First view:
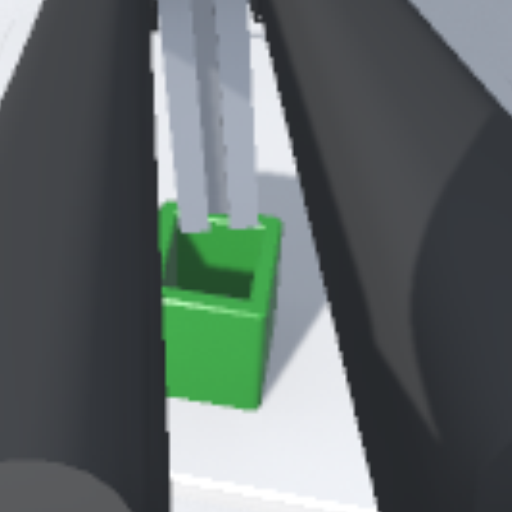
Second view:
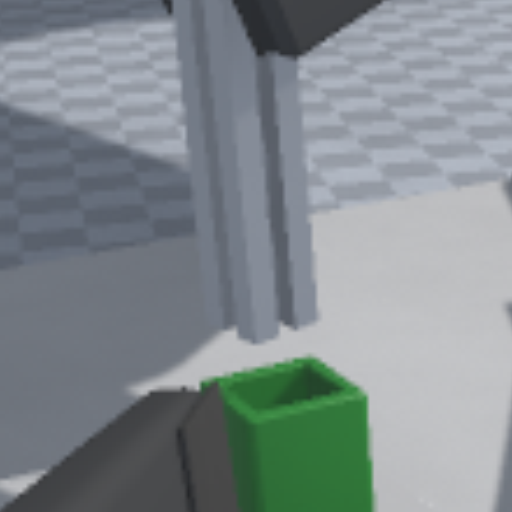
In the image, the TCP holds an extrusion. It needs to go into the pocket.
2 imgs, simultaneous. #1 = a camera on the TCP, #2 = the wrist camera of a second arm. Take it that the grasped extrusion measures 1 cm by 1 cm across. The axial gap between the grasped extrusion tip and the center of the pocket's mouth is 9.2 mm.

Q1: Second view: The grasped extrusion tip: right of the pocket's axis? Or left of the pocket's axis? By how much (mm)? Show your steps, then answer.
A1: Lower end at (262, 322), pocket at (281, 386)
Gap along the axis ≈ 9.2 mm
Pushed straight in, it lands at (269, 389)
Its miss has a component of 12.9 px left
Scale that way ≈ 7.83 px/mm
Offset = 12.9 / 7.83 = 1.6 mm
Answer: left, 1.6 mm
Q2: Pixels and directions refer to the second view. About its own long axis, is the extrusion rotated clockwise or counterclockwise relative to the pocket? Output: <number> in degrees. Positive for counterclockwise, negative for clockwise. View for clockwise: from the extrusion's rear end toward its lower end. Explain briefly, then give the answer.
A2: Across its lower end, its midline runs from (231, 334) to (293, 310)
Matched to the pocket, that would run from (226, 331) to (298, 313)
So it's rolled about 14° counterclockwise
Answer: +14
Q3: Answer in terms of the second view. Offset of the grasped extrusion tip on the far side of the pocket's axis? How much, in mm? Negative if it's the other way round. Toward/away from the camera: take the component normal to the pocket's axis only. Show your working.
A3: The second view: lower end at (262, 322), pocket at (281, 386)
The first view: lower end at (216, 201), pocket at (212, 255)
Let g be the gap along the axis, d the offset away from the second view's camera, and s the offset to the right in the second view
s ≈ -1.6 mm
In the second view it looks 8.4 mm out along the axis: 0.93 g + 0.36 d = 8.4
In the first view it looks 0.3 mm across the axis (right is positive): 0.86 d - 0.51 s = 0.3
Solving: g = 9.3 mm, d = -0.6 mm
Answer: -0.6
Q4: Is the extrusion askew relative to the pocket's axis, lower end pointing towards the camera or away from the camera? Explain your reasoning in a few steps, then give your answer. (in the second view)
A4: If it were straight, the extrusion would be seen about 71° from end-on
It's seen about 66° from end-on
Its rear end leans 71 - 66 = 5° towards the camera, so its lower end points away from the camera
Answer: away
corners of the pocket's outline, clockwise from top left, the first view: (177, 214), (262, 227), (249, 298), (160, 283)
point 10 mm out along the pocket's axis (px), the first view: (214, 207)
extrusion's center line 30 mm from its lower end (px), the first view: (203, 27)
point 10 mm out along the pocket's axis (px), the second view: (275, 313)
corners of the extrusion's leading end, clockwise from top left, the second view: (207, 323), (269, 299), (318, 321), (256, 345)
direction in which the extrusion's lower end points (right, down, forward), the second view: [0.00, 0.88, 0.48]
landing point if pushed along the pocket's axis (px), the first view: (215, 245)
